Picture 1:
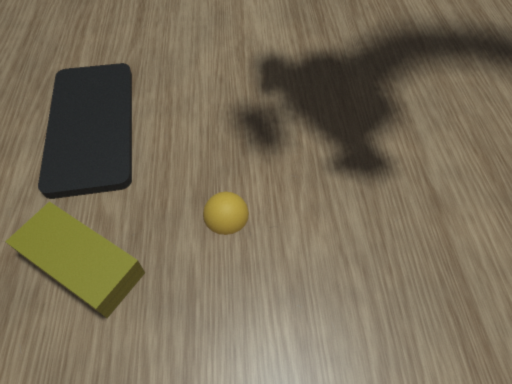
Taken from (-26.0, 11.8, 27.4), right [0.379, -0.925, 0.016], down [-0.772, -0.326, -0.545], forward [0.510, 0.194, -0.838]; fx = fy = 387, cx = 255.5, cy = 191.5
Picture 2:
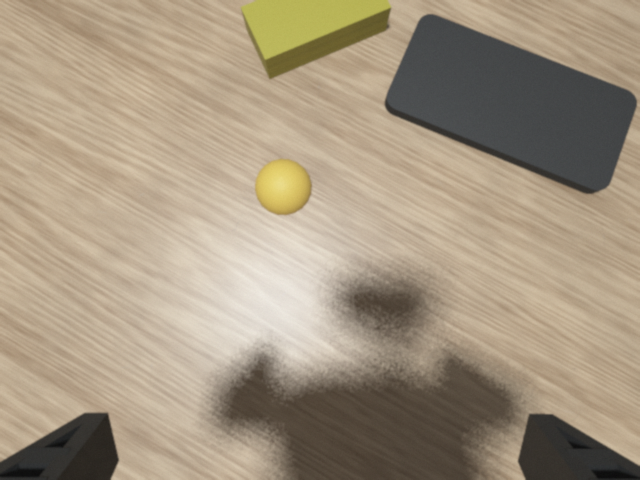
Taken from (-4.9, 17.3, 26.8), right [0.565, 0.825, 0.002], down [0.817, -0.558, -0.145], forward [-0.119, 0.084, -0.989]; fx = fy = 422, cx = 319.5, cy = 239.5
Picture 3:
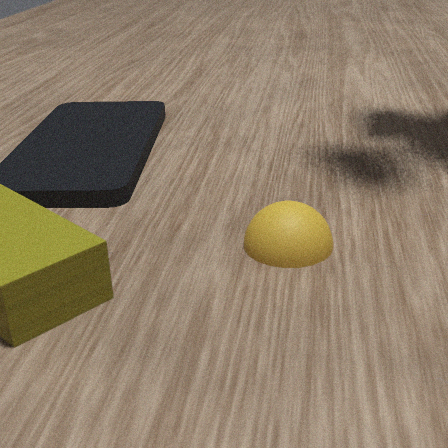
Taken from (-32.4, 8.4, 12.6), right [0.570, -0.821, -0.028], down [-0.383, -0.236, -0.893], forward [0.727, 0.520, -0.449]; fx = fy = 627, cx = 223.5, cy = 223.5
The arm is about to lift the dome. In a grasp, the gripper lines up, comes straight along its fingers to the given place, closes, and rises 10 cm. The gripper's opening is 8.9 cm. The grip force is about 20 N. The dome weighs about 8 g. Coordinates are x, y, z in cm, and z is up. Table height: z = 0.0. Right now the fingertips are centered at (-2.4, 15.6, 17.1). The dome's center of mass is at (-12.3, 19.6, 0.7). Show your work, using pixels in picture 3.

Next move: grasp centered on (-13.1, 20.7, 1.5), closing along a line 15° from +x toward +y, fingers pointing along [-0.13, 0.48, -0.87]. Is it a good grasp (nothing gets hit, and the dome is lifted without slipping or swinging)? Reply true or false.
Open fingertips: (214, 267) and (283, 174)
Their height above the table: 1.5 cm
Way in: clear.
The fingers overlap it by 0.8 cm from their tips.
They meet a corner or a slope.
That's too steep for friction to hold.
Answer: false
